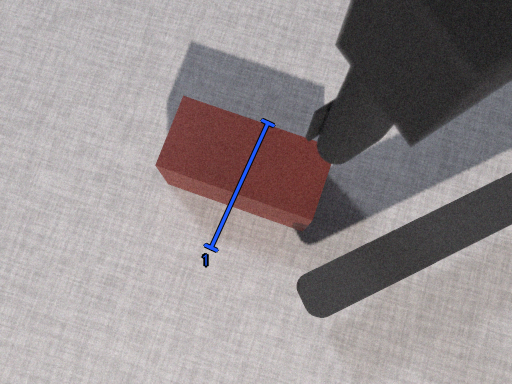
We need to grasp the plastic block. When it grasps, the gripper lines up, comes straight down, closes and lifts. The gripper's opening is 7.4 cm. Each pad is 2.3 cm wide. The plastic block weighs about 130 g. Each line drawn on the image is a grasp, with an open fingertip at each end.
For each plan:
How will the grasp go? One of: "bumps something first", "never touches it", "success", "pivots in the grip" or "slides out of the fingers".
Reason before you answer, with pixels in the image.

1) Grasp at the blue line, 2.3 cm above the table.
Open fingertips: (211, 247) and (267, 123)
Way in: clear.
The fingers overlap it by 2.2 cm from their tips.
Width at the pads: 3.8 cm
Once gripped, the pads press on it head-on.
Weight: about 130 g
Center of mass: (246, 167), 0.1 cm horizontally from the middle of where it's gripped
The pads can hold that.
Answer: success
